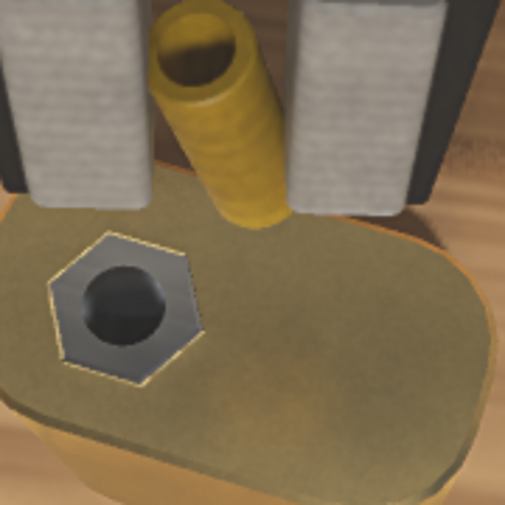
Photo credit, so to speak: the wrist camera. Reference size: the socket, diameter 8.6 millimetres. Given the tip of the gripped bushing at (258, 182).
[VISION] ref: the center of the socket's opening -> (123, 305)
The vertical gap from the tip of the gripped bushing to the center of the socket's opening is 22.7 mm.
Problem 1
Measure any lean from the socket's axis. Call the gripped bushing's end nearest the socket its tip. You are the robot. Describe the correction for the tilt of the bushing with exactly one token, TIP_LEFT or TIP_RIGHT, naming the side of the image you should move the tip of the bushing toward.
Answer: TIP_LEFT
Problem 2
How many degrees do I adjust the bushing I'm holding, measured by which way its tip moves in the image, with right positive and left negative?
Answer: -8°
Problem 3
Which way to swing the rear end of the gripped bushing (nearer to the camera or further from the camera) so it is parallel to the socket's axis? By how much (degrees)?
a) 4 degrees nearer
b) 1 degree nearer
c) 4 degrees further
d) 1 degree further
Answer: a
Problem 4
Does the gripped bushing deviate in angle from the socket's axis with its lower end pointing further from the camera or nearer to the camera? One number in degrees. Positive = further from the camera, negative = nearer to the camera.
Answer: -4
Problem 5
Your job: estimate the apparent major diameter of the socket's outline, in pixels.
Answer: 84 px
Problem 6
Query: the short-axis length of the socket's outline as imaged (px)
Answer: 79 px
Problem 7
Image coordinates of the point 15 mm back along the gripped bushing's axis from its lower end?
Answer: (213, 86)
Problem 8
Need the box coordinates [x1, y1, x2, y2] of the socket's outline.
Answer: [81, 265, 165, 345]
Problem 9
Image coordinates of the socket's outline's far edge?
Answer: (112, 267)
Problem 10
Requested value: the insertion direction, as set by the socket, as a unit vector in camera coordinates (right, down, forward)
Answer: [-0.01, 0.18, 0.98]
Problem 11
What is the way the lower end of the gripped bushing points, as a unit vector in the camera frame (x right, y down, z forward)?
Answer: [0.15, 0.20, 0.97]
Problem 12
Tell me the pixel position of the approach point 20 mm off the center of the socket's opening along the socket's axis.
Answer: (84, 225)
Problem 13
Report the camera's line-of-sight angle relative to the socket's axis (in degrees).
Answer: 22 degrees
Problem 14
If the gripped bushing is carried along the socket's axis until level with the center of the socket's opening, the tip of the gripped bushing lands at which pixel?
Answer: (271, 280)
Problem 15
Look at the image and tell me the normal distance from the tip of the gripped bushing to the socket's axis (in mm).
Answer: 15.2 mm
